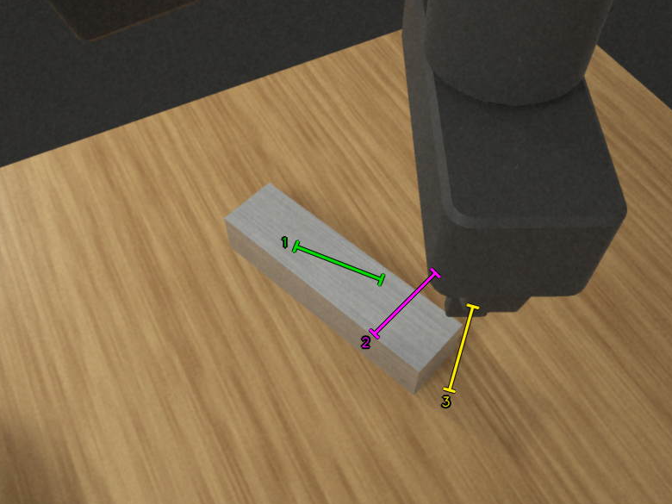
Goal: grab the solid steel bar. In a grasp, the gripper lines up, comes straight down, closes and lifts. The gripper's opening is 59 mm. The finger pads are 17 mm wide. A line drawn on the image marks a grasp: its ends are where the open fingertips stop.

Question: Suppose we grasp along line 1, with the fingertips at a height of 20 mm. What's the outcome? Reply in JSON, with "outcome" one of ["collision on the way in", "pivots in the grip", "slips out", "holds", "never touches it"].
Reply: {"outcome": "collision on the way in"}
